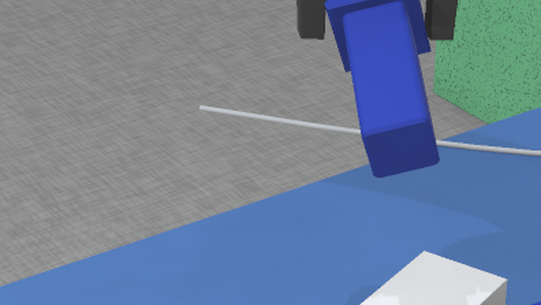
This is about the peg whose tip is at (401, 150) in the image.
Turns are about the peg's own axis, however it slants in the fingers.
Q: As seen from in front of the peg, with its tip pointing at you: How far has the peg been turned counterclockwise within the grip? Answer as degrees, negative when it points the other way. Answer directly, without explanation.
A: 19

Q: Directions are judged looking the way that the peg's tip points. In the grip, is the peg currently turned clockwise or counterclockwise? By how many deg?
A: 19° clockwise

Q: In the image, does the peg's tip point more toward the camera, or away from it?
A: Toward
